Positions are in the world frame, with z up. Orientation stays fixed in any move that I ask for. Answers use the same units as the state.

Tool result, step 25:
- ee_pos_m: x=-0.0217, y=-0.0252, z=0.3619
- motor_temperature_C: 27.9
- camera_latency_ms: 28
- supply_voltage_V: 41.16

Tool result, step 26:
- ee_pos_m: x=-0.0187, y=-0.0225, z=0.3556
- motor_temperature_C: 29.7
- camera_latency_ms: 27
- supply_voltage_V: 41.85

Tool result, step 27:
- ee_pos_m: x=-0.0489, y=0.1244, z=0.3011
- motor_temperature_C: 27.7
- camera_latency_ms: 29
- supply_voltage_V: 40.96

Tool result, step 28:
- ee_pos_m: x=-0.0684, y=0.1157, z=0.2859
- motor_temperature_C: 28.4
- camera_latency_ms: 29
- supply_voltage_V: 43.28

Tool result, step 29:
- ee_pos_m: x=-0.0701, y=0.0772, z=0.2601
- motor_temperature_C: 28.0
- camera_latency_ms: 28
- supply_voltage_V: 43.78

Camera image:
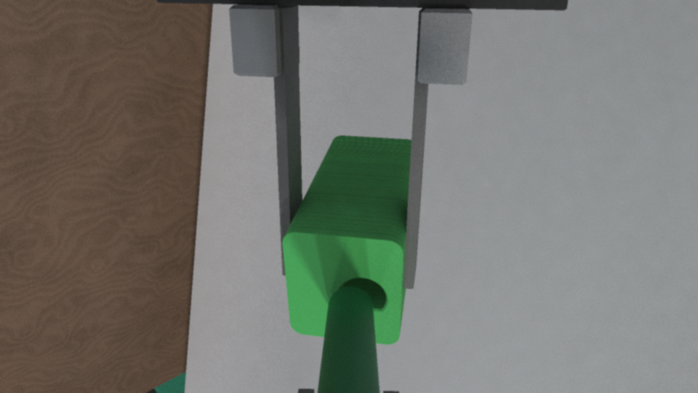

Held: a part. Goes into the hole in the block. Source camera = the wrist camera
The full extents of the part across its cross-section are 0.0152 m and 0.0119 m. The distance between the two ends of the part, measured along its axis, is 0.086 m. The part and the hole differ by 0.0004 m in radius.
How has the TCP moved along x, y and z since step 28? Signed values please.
x=-0.0017, y=-0.0385, z=-0.0258
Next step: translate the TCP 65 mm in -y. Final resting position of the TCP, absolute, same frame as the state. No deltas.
x=-0.0701, y=0.0122, z=0.2601
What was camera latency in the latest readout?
28 ms
